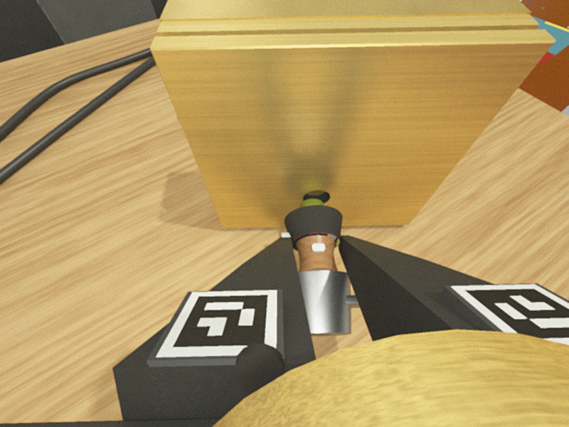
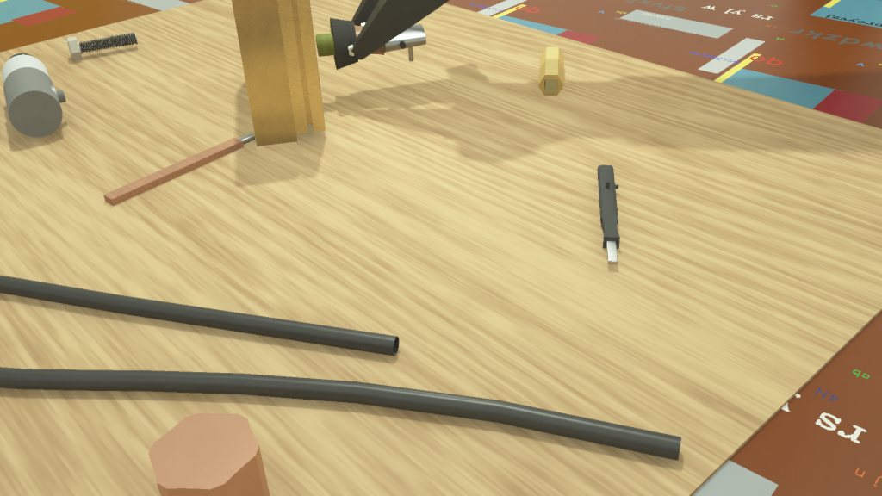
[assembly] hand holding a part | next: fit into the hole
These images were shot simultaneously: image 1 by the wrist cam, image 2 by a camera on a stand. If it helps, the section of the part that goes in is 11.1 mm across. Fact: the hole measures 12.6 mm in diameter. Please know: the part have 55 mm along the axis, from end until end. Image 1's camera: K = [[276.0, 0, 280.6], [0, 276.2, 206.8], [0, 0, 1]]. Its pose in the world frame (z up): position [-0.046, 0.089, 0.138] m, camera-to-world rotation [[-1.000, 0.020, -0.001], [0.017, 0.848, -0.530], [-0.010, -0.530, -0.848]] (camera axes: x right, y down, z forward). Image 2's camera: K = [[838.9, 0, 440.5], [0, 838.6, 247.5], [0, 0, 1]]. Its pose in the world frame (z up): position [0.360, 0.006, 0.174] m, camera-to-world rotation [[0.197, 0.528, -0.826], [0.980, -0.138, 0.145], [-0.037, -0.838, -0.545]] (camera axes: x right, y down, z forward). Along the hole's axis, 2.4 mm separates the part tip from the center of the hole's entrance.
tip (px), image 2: x=317, y=45
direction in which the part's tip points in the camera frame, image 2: [-0.98, 0.14, -0.15]
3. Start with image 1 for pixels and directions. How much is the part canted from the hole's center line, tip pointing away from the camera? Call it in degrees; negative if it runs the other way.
0
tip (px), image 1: x=311, y=205
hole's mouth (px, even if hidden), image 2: x=311, y=40
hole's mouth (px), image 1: x=316, y=198
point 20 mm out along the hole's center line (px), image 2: x=350, y=36
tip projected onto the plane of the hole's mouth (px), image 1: x=311, y=200
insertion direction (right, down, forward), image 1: [-0.02, -0.85, 0.53]
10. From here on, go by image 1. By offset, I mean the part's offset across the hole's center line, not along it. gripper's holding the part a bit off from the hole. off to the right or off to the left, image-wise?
to the left
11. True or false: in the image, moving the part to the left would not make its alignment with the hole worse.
False
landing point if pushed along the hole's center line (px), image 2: x=312, y=46
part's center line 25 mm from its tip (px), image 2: x=365, y=40
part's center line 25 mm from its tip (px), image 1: x=316, y=255
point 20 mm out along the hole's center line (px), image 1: x=320, y=237
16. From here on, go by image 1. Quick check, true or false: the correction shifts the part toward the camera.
True
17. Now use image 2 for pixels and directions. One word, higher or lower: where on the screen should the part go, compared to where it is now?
higher
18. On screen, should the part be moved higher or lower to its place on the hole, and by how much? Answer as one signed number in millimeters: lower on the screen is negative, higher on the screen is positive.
+3 mm
